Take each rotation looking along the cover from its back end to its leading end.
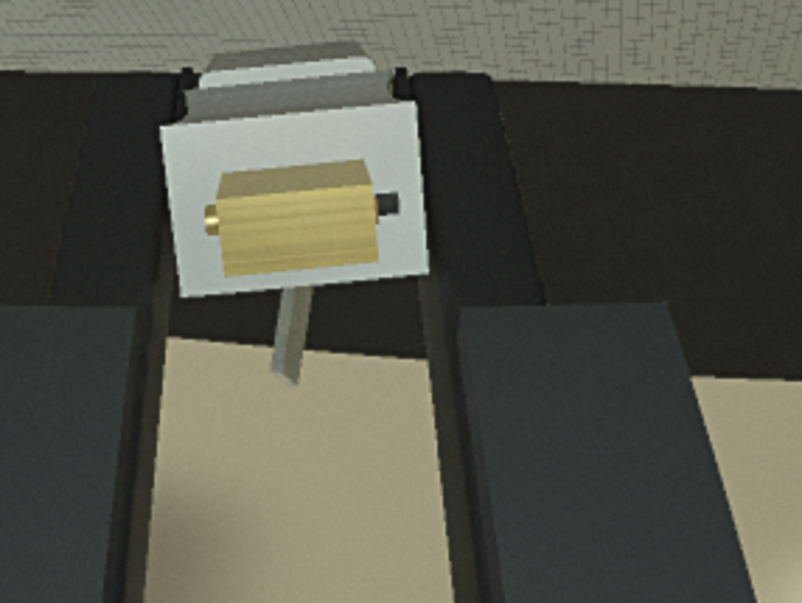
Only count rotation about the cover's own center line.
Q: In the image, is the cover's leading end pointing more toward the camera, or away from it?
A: away

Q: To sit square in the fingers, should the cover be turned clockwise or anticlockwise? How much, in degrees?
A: 6° clockwise
